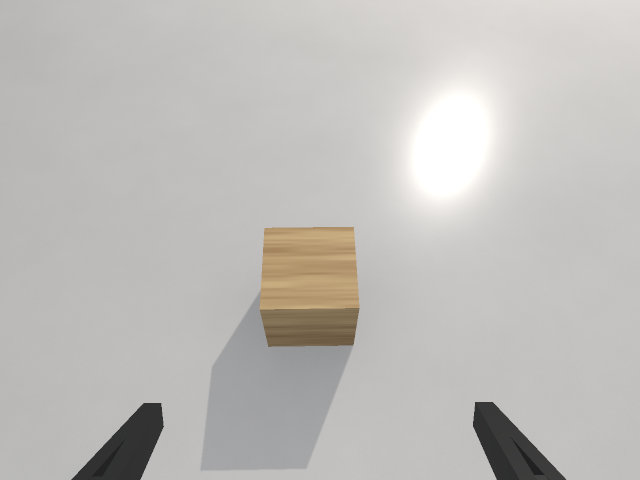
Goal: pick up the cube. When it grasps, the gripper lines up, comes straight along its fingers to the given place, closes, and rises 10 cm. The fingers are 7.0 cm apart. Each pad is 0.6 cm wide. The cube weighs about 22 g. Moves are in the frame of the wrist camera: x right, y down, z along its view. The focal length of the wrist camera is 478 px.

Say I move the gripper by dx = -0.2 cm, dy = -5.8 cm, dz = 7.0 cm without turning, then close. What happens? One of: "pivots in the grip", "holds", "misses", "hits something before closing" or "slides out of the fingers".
misses
